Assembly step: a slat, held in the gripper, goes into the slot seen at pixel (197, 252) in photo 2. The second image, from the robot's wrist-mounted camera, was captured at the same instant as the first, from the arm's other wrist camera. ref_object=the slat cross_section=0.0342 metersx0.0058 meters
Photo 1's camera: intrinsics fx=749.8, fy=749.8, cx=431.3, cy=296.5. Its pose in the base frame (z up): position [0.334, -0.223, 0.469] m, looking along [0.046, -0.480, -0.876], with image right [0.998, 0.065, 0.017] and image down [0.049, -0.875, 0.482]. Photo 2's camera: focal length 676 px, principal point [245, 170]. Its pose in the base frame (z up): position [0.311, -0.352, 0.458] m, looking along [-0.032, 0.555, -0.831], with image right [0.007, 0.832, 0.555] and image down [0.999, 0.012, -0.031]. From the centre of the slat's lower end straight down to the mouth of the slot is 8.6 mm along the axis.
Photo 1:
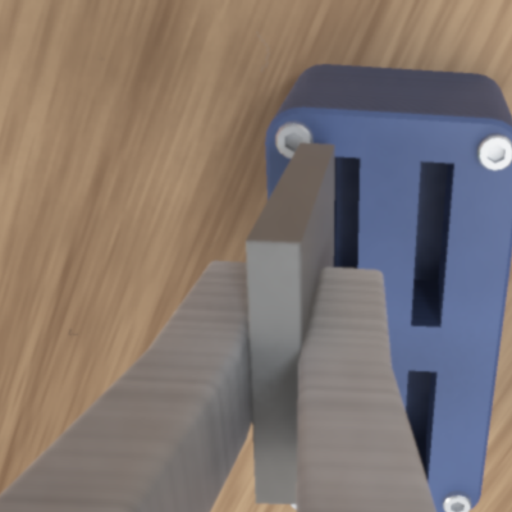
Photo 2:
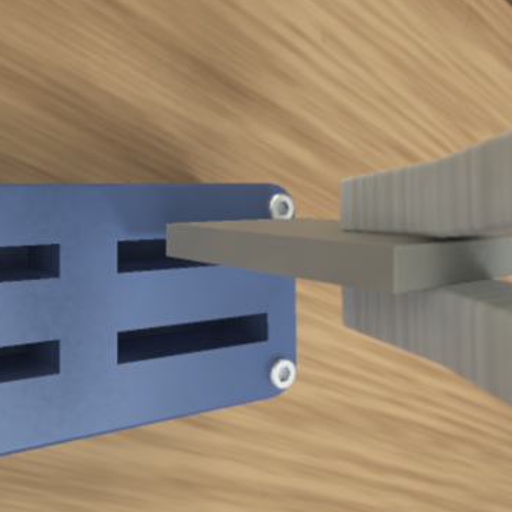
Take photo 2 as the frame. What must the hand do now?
Swing the slat's back end 6 degrees towards the camera, pivoting on its leading end. Move the slat 4.3 mm down in the image and 4.1 mm towards the camera. Then slide it straight in.

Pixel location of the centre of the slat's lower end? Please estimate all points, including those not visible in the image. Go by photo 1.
[317, 240]

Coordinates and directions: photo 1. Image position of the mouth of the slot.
[342, 244]

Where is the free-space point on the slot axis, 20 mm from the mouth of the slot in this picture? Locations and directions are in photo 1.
[331, 295]

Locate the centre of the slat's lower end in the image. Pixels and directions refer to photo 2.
[240, 235]

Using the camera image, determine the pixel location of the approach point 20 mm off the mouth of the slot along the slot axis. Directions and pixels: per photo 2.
[253, 259]

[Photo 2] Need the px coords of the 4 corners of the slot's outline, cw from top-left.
[117, 240], [267, 233], [267, 261], [117, 273]

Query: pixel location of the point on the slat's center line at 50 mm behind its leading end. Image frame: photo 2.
[469, 260]

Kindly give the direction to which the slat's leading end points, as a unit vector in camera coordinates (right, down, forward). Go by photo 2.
[-0.64, 0.01, 0.77]

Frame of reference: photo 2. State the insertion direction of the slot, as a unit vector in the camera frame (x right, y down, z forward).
[-0.56, 0.03, 0.83]

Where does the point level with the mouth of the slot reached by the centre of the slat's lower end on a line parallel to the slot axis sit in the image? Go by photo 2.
[217, 232]

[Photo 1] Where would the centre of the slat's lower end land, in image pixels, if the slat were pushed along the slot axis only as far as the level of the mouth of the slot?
[322, 220]
